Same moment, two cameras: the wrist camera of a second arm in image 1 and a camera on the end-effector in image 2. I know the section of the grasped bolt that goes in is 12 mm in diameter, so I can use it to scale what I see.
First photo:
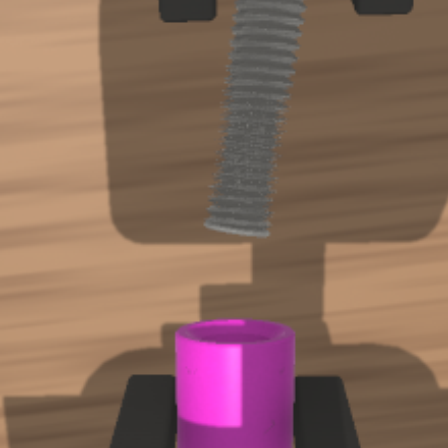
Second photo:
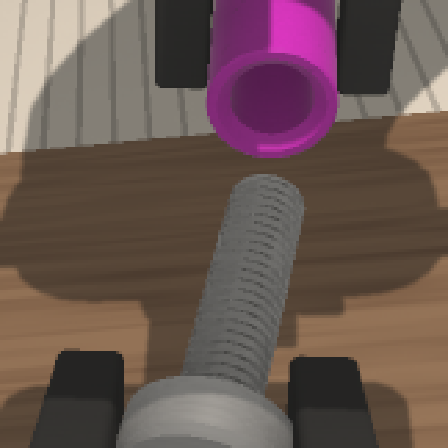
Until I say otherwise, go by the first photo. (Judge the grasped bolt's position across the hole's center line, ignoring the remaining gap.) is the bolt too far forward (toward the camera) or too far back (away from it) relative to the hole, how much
too far back, 5.5 mm
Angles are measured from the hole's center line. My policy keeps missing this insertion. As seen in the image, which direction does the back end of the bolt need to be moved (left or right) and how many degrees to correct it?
Left, 8 degrees
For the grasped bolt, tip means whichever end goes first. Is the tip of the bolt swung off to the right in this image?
No.
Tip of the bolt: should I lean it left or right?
Right.
